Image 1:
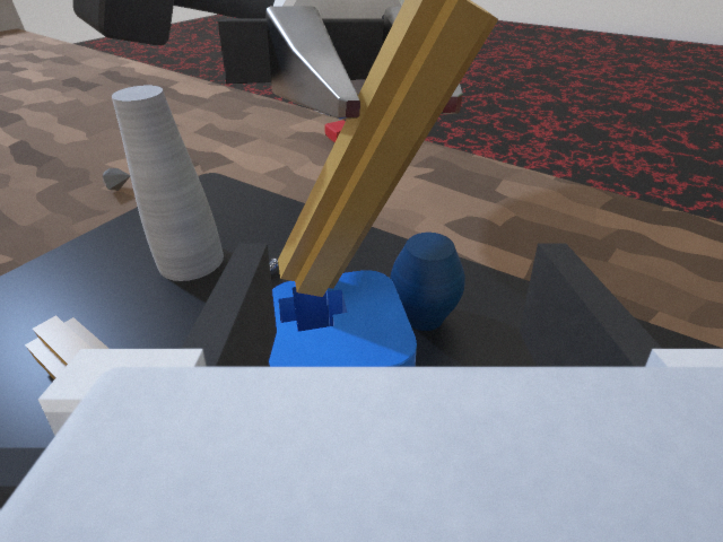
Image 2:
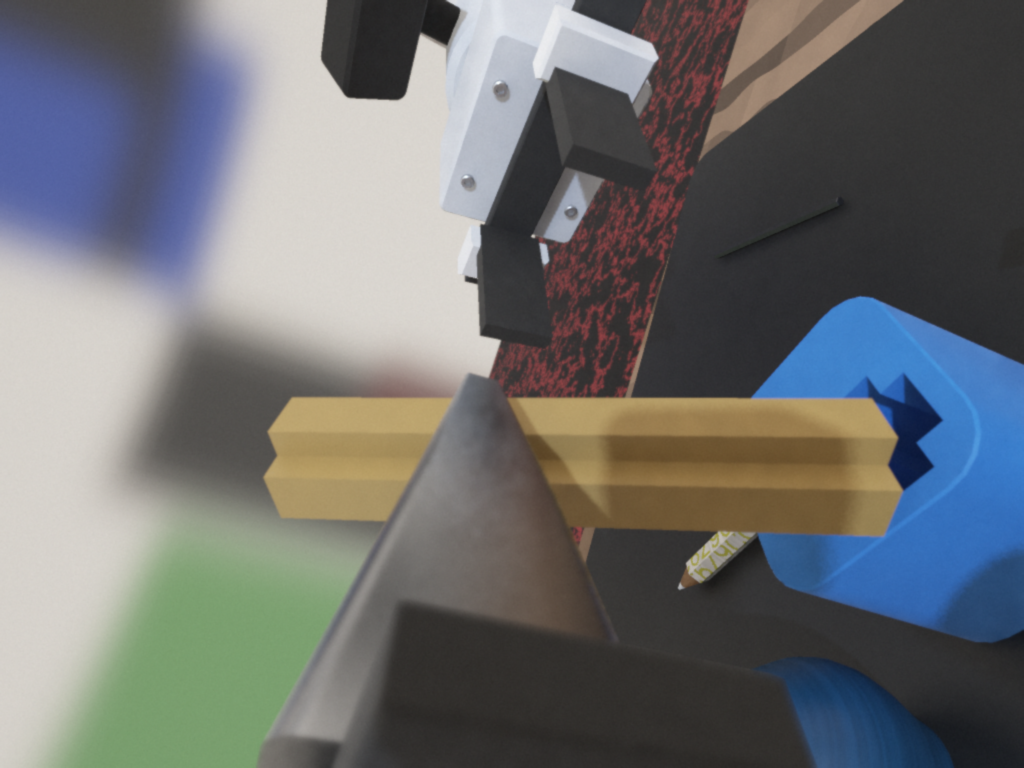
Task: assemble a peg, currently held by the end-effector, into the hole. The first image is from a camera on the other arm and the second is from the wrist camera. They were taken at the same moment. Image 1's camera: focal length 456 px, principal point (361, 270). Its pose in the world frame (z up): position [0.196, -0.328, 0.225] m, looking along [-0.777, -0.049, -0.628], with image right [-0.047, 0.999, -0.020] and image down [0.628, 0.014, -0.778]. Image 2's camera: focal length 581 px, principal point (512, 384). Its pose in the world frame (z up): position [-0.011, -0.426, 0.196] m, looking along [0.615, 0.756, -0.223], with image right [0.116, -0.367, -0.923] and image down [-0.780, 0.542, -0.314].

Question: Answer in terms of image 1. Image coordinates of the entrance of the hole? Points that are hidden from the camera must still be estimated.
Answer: (312, 305)

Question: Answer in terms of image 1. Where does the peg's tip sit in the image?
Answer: (305, 274)

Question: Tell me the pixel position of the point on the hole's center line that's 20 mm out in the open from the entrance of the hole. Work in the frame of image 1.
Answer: (307, 267)

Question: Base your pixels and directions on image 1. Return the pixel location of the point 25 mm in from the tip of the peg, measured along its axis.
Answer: (330, 229)

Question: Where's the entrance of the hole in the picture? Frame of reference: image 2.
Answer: (870, 441)

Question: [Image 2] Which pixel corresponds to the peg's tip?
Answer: (866, 467)

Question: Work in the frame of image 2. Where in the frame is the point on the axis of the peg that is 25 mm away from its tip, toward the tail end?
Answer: (725, 464)

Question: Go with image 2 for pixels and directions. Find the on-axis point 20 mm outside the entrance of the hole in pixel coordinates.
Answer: (790, 411)

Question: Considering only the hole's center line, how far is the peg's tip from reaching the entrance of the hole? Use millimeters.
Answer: 7.9 mm

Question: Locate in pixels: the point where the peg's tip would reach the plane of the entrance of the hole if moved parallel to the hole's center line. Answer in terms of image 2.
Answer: (899, 478)

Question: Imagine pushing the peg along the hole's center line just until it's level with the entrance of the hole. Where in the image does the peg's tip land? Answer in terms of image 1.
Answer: (307, 288)

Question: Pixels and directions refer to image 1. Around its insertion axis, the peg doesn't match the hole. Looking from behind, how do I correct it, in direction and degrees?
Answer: Clockwise by 3°

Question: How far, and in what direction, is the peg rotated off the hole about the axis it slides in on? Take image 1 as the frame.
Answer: 3 degrees counterclockwise

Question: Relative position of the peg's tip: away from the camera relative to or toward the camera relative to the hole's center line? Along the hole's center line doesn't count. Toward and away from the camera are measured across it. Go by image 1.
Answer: Away

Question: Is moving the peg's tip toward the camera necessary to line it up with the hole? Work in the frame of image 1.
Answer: Yes

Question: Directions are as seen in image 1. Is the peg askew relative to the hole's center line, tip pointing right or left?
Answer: Left

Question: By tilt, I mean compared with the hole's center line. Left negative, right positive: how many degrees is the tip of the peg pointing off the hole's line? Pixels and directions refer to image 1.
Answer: -28°

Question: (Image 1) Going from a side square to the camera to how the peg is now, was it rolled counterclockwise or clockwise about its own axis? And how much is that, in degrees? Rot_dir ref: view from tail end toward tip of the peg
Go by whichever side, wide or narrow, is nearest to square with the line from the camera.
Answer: Counterclockwise, 27°

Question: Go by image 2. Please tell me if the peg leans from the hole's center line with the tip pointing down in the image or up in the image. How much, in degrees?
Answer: Up, 21°

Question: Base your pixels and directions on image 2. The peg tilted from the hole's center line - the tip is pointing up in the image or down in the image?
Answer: Up
